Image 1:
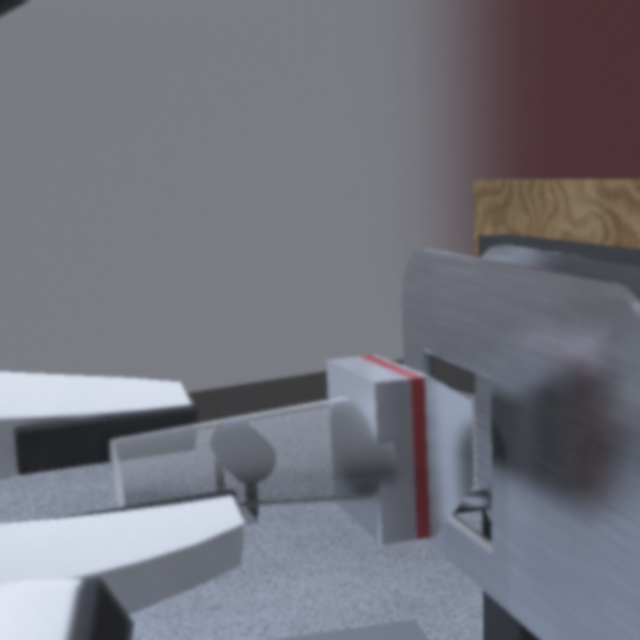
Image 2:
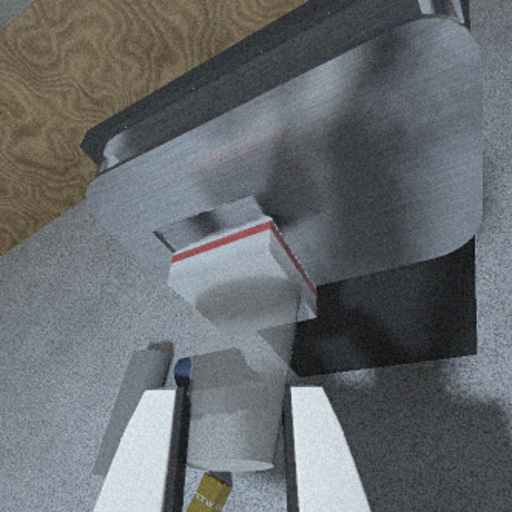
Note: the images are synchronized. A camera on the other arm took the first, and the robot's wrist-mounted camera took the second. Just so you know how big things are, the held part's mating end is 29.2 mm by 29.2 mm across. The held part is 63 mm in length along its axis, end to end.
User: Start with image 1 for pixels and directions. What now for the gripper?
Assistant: Shift the held part 2.2 mm toward the bottom of the picture and 12.0 mm to the far side. Then guide it straight in.
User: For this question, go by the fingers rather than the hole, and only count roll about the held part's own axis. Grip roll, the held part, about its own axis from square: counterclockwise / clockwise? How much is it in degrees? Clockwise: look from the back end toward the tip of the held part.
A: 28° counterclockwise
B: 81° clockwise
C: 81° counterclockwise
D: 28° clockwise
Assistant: A
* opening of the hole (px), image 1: (455, 446)
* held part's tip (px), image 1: (456, 435)
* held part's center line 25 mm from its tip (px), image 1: (331, 450)
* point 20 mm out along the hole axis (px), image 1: (362, 457)
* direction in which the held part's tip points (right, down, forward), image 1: [0.92, -0.11, 0.37]
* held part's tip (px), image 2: (250, 242)
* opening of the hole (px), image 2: (229, 252)
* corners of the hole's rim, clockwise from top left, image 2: (155, 232), (251, 197), (297, 271), (214, 292)
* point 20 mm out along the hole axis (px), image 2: (222, 304)
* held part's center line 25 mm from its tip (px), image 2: (243, 314)
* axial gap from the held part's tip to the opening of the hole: 4.4 mm
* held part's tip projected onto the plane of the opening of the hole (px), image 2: (252, 231)
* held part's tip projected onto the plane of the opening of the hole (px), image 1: (477, 432)
